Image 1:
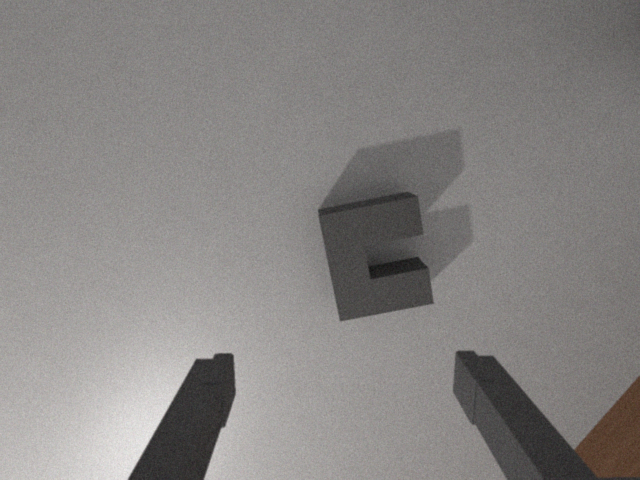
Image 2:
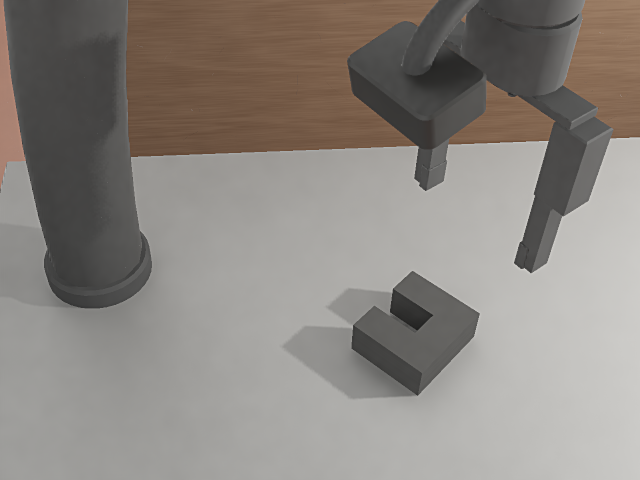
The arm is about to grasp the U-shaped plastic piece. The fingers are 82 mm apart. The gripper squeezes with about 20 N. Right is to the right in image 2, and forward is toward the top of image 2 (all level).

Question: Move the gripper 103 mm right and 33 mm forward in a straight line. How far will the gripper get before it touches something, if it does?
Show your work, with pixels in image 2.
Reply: Path of the gripper's tip: (477, 220) to (618, 188)
Height above the table: 165 mm to 165 mm
Nothing is in the way.
Answer: All the way
